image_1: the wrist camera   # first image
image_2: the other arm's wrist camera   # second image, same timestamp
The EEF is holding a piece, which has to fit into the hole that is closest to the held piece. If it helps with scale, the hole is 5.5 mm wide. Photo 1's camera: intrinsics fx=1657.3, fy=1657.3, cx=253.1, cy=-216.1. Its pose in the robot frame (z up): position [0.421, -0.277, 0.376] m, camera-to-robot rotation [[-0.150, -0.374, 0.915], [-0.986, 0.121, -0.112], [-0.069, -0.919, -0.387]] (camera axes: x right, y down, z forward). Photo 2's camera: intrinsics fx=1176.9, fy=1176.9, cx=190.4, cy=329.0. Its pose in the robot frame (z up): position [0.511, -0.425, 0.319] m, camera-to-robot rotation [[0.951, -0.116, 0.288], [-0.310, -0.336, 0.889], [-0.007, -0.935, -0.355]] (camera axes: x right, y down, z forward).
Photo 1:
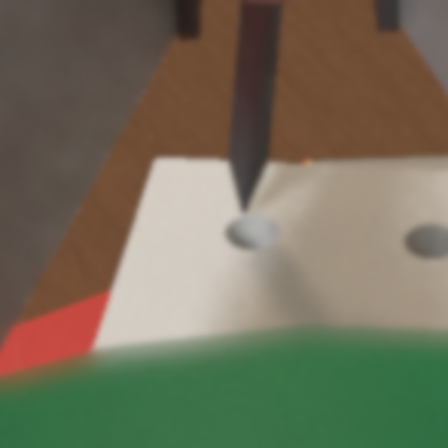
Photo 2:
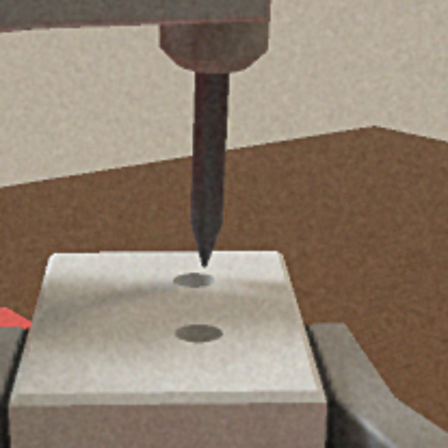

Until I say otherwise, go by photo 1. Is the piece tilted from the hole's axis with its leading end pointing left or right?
left

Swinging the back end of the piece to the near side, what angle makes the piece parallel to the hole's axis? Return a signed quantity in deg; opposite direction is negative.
1

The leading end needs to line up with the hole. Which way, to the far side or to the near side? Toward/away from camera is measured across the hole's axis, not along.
near side

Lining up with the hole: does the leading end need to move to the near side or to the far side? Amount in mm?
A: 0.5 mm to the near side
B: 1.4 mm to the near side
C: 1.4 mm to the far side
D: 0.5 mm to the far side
B

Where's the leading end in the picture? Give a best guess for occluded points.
[243, 211]

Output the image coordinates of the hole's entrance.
[251, 232]

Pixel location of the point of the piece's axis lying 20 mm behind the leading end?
[258, 38]

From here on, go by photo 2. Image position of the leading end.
[204, 266]

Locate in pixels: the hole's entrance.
[194, 280]

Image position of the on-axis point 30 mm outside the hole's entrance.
[194, 39]

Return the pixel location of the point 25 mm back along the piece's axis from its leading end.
[212, 74]

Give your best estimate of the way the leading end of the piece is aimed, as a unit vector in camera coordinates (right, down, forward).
[-0.03, 0.88, 0.48]

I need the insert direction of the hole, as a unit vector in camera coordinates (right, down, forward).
[0.00, 0.93, 0.38]

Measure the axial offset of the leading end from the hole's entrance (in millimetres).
1.5 mm

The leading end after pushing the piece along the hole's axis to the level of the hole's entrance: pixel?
[204, 277]

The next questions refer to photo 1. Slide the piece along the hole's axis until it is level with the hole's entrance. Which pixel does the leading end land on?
[244, 223]

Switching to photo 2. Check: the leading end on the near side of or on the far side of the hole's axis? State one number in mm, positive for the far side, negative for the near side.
1.0

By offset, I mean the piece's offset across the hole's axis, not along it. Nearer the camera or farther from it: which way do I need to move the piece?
Nearer the camera.
